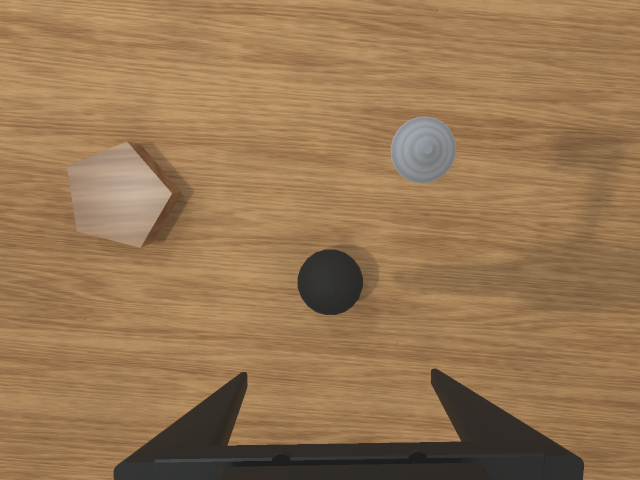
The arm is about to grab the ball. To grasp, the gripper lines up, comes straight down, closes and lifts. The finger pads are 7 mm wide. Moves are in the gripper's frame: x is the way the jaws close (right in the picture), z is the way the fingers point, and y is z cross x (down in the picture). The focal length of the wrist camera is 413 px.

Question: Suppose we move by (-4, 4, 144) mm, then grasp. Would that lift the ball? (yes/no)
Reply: yes

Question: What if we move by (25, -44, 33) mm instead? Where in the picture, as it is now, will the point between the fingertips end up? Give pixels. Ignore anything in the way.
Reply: (389, 253)

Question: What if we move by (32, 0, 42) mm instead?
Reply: (398, 335)

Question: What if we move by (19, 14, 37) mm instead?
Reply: (374, 367)

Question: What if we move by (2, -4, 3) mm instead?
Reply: (343, 364)

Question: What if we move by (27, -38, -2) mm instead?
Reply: (408, 284)

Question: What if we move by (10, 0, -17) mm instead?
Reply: (368, 400)

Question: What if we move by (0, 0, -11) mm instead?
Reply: (340, 391)

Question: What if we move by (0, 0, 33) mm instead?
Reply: (336, 343)
